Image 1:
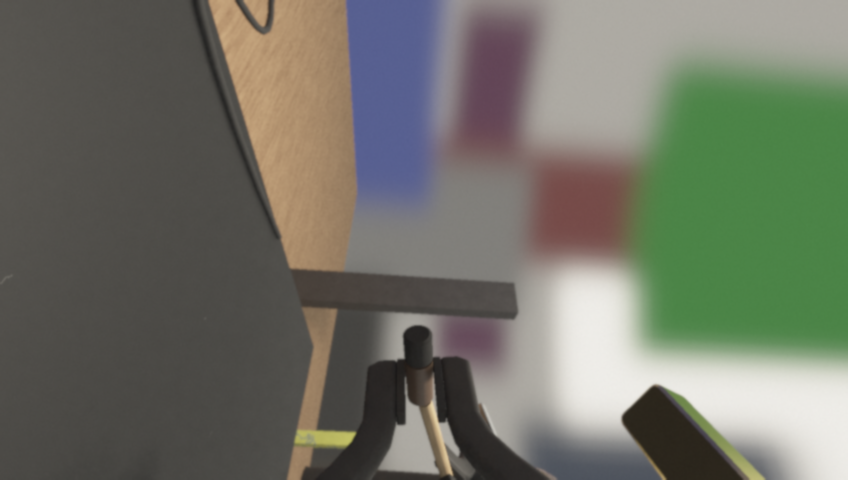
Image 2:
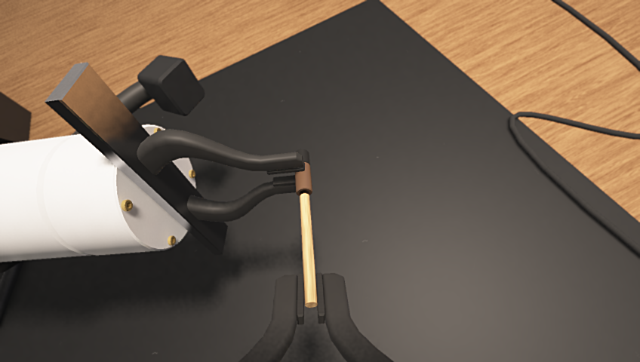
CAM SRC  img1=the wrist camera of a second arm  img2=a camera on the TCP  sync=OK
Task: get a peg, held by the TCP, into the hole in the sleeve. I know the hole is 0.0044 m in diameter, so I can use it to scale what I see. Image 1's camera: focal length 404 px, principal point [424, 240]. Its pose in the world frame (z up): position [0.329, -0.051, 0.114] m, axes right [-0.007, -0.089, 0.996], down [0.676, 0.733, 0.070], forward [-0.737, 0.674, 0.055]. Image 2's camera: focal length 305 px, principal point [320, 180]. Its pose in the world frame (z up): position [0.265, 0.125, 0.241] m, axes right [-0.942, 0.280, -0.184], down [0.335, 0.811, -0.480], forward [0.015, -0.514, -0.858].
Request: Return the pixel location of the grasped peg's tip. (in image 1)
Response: [424, 400]
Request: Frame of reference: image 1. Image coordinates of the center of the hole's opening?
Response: [420, 395]
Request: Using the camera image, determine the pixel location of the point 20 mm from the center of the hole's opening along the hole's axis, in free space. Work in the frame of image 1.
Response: [422, 437]
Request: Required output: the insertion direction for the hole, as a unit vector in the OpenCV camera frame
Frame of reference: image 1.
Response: [-0.03, -0.84, -0.54]
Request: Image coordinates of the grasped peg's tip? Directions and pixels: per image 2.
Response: [304, 196]
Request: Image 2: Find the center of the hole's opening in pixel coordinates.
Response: [304, 192]
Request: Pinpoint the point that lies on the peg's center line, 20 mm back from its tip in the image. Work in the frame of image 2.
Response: [306, 233]
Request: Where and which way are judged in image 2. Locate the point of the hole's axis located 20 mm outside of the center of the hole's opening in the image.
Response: [307, 233]
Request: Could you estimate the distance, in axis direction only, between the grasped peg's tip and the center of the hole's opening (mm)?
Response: 2.7
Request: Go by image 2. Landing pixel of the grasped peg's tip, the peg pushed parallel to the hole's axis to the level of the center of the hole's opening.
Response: [304, 191]
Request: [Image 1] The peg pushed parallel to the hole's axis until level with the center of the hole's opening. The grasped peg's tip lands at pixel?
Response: [424, 394]
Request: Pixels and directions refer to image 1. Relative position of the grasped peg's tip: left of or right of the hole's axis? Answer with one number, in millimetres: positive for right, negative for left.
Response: 1.0
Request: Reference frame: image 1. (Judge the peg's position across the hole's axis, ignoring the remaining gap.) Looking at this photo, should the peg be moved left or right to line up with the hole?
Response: It should be moved left.
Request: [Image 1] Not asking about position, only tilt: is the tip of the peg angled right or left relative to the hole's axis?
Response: left
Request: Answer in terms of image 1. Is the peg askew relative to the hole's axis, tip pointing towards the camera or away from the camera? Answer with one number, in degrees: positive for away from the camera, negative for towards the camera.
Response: -1
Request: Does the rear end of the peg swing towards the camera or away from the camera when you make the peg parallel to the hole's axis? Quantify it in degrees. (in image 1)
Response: 1° towards
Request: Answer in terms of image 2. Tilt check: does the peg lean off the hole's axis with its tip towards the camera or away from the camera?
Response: away
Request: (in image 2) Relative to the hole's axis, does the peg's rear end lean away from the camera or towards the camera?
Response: towards
